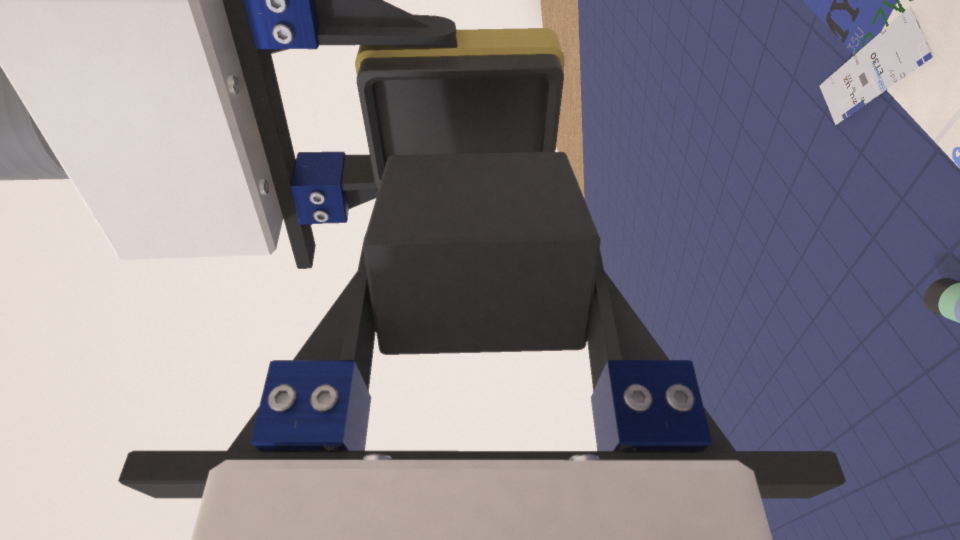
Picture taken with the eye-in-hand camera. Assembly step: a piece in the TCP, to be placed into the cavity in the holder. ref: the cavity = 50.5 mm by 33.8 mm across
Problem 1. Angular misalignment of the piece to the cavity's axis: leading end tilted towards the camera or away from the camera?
Away
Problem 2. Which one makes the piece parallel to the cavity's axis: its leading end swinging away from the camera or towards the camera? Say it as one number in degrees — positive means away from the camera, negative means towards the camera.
-12
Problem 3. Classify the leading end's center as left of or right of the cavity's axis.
Right
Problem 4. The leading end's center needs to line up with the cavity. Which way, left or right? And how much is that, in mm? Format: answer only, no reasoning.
4 mm left
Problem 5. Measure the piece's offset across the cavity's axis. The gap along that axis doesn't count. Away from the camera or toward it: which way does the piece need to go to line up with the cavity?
toward
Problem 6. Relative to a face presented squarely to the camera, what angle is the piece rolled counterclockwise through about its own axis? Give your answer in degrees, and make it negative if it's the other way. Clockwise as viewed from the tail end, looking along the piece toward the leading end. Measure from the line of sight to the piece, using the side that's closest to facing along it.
-2
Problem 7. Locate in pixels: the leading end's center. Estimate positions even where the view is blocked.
(478, 204)
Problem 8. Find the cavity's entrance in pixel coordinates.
(462, 134)
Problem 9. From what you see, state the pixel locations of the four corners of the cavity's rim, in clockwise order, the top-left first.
(369, 84), (550, 80), (541, 178), (385, 181)
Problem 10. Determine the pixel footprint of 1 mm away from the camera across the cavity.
2.9
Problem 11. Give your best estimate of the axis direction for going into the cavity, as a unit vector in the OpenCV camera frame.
[-0.03, -0.72, 0.69]
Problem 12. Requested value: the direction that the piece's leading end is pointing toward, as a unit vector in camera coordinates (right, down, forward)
[-0.02, -0.56, 0.82]
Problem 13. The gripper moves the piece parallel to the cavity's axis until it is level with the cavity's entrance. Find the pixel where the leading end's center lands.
(476, 163)
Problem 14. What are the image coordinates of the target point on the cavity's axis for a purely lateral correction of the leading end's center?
(463, 175)
